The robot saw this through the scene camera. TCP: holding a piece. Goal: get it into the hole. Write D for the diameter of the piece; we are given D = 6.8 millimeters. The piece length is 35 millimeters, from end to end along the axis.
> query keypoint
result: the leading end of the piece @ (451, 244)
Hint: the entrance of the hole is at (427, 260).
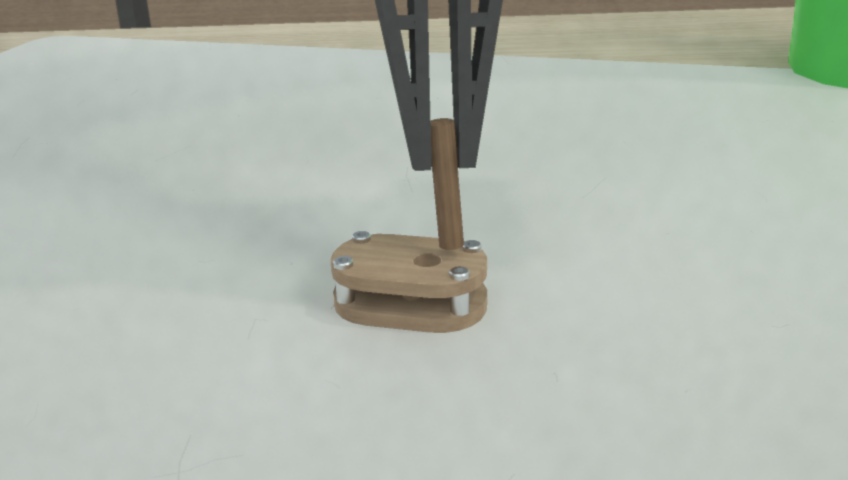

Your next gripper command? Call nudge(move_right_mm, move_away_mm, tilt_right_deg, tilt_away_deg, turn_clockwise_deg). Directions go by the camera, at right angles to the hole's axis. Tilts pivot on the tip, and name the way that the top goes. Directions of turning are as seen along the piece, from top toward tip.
nudge(-6.7, -2.3, 3, -2, 0)
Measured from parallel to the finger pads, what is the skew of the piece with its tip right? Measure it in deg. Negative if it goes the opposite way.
5
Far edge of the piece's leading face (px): (451, 239)
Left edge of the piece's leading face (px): (439, 245)
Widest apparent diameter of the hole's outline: 28 px
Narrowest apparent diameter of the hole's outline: 13 px
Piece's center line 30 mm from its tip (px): (442, 138)
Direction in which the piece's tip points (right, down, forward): [0.09, 0.91, 0.40]
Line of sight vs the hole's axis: 63°
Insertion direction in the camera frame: [0.03, 0.90, 0.44]
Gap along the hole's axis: 3.3 mm
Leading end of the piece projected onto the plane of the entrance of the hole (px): (451, 255)
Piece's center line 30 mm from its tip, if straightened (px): (449, 139)
